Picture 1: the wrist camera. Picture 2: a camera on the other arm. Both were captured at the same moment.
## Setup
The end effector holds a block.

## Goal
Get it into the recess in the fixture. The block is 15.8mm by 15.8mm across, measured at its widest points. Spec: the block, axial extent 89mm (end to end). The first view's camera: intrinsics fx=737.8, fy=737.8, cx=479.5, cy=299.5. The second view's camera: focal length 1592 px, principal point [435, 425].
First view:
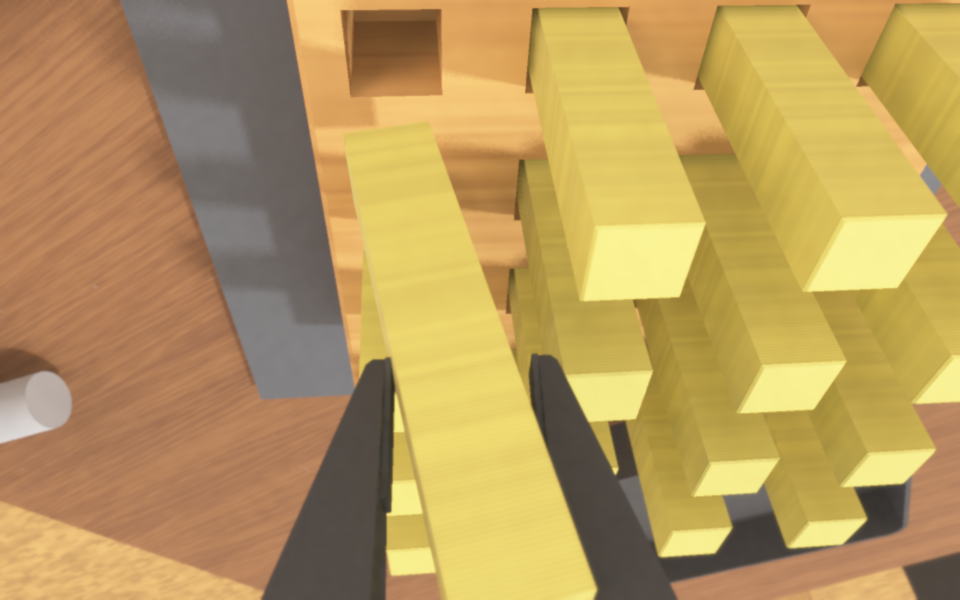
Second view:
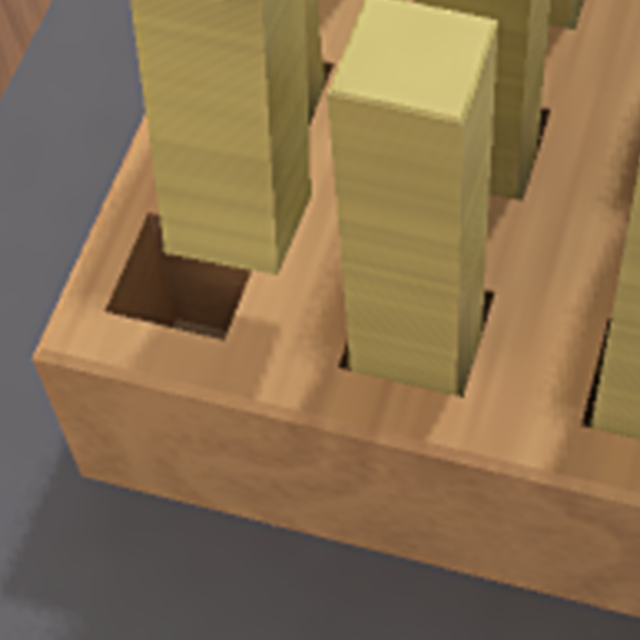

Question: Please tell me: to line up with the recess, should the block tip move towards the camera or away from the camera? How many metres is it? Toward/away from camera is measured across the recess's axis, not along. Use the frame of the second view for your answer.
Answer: Away, 0.007 m
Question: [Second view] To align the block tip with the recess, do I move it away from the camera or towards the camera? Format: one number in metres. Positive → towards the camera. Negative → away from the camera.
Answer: -0.007
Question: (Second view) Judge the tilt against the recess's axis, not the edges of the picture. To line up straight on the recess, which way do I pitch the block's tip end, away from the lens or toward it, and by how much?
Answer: Away from the lens, 9.0°
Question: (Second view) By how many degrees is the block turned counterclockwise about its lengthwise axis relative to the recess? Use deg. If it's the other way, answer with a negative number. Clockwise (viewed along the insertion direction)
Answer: 1.4
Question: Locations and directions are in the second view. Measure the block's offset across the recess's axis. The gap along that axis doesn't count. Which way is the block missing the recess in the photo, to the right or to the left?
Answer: It's missing it to the right.
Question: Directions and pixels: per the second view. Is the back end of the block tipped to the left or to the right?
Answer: right
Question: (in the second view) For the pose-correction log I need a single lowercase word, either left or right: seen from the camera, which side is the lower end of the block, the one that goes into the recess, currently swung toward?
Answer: left
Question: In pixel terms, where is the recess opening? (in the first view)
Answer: [393, 55]
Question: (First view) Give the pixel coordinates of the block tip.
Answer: [389, 160]
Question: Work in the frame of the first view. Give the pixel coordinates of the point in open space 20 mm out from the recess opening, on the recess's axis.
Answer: [394, 116]
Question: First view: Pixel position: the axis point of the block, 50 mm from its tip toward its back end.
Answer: [448, 368]
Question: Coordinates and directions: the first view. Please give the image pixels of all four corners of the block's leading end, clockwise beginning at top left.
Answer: [345, 133], [425, 121], [429, 184], [355, 196]
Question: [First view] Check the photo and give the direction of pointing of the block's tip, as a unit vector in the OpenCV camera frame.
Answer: [-0.25, -0.73, 0.64]
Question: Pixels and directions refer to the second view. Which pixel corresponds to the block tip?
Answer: [239, 226]
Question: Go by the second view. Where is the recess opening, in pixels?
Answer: [185, 275]
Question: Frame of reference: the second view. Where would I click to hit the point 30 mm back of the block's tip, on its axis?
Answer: [224, 49]
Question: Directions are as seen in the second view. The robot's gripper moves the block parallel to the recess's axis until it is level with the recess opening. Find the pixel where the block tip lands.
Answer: [253, 300]
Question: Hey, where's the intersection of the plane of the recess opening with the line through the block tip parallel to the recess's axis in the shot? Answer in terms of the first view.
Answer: [389, 103]
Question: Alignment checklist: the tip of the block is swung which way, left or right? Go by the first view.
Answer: left
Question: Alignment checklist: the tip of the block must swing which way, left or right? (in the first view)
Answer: right
